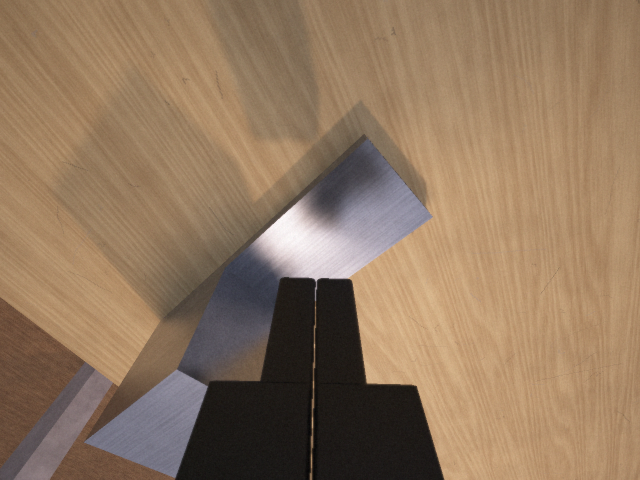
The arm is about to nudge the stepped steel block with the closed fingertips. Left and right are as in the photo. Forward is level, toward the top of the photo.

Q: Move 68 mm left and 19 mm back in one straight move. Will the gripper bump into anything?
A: Yes.

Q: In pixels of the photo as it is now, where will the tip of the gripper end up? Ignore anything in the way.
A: [146, 328]

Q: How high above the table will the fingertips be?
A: 42 mm

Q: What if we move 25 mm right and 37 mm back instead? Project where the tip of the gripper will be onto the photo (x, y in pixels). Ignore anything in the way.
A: [375, 360]

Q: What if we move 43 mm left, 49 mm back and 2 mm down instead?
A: [223, 373]

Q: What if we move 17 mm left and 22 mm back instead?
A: [274, 335]
